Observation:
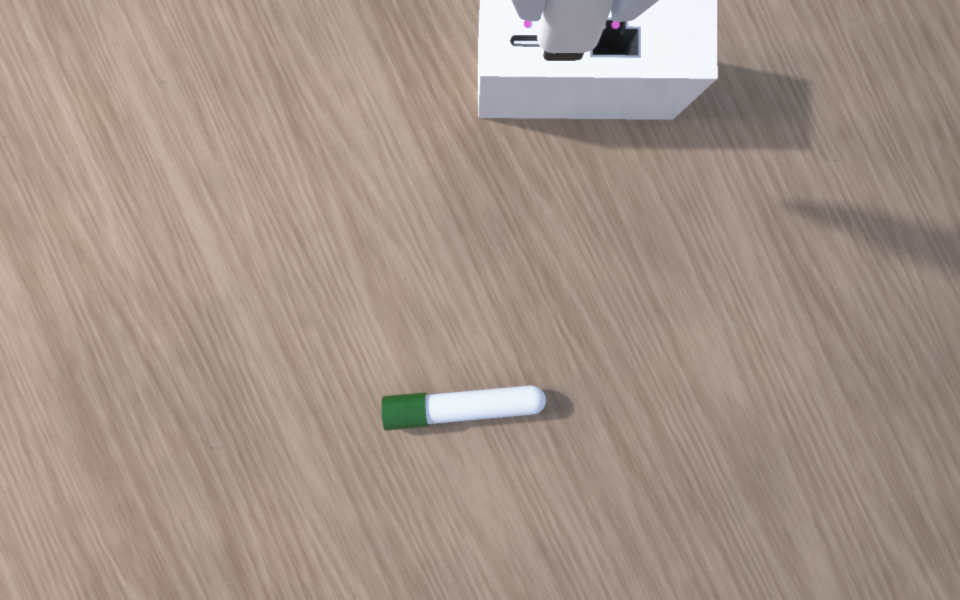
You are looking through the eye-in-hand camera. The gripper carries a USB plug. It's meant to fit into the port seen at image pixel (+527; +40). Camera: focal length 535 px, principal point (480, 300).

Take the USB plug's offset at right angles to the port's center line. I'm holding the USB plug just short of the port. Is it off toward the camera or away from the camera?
It's off toward the camera.
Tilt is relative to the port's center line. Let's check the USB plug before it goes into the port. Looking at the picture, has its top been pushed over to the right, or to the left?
Left
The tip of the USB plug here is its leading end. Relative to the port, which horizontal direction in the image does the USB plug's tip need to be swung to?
Left
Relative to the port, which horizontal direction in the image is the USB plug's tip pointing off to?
Right
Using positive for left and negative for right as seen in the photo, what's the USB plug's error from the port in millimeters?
-9 mm
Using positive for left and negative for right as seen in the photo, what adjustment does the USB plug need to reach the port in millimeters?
+9 mm
